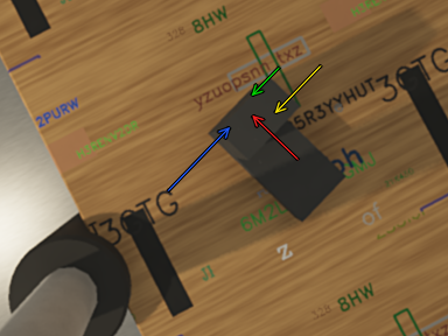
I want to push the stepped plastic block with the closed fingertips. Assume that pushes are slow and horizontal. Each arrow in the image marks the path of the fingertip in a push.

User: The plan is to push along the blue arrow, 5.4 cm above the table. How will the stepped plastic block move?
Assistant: It slides, and turns clockwise by about 10° (seen from above).
